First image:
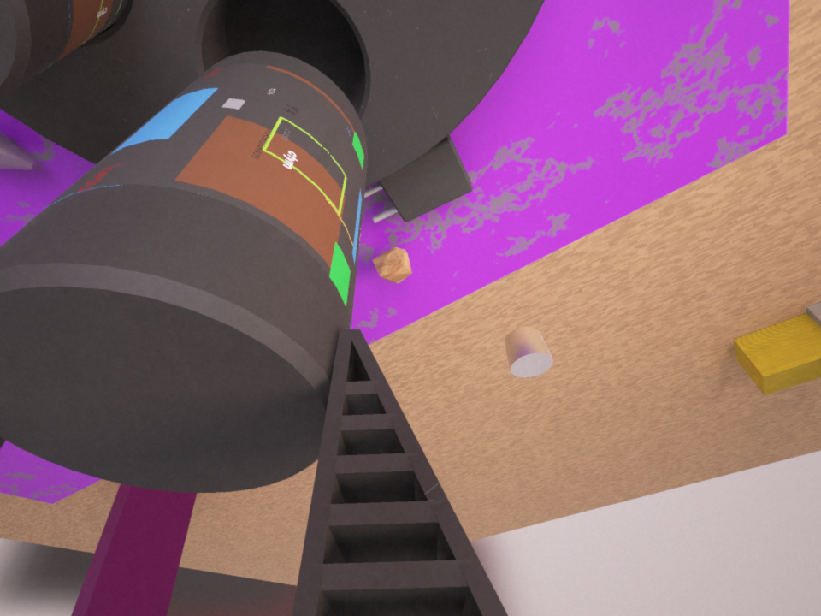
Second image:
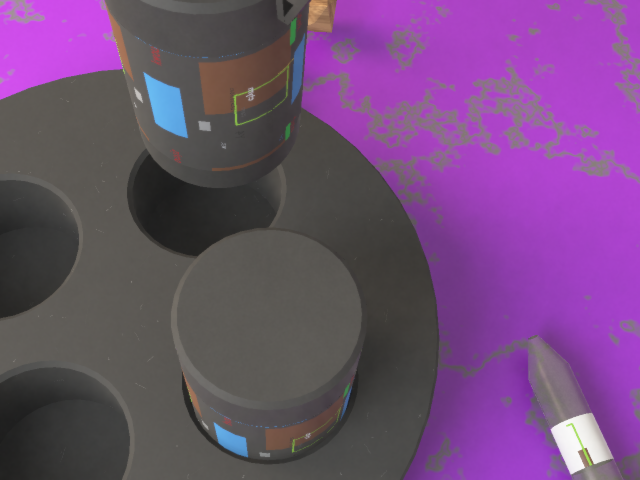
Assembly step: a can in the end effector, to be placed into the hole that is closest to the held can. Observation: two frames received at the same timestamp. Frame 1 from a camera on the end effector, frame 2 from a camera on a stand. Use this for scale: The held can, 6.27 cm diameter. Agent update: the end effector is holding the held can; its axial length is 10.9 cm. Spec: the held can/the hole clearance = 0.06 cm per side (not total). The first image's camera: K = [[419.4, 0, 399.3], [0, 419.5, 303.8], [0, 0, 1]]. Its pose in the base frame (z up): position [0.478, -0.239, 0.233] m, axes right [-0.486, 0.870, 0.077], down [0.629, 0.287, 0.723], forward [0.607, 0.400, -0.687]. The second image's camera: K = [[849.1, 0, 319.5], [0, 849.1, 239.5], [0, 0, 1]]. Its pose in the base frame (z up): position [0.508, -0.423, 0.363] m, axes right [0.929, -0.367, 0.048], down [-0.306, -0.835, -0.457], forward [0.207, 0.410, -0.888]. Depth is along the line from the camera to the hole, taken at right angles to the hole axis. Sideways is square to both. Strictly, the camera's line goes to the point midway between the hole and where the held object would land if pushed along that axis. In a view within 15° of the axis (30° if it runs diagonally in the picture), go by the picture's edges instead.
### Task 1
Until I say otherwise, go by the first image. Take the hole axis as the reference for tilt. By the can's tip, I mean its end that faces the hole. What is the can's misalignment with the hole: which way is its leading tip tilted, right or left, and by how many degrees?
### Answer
Right, 5 degrees
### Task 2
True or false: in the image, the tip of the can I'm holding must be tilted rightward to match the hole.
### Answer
False
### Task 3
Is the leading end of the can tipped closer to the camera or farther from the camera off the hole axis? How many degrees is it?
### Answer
Farther, 1°
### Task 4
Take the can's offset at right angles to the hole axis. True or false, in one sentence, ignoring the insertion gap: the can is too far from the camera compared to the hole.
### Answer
True, it is too far from the camera.
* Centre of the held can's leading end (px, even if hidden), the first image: [280, 149]
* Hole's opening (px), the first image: [286, 77]
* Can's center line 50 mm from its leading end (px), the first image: [244, 226]
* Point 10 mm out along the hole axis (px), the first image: [283, 86]
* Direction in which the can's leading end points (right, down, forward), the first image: [-0.01, -0.68, 0.73]
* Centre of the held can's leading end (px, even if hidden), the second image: [220, 118]
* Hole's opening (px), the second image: [207, 187]
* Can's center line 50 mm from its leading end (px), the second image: [213, 43]
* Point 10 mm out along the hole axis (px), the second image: [205, 175]
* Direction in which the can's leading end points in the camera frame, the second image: [-0.06, 0.38, 0.92]
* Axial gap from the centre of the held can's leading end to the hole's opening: 38.7 mm
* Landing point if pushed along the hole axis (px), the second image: [225, 170]
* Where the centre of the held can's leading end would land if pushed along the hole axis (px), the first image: [291, 106]
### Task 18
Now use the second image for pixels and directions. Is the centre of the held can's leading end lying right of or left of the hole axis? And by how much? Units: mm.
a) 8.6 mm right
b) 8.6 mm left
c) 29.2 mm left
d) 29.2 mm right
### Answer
a
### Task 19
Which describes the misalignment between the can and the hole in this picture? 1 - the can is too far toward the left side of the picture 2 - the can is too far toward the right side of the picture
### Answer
2
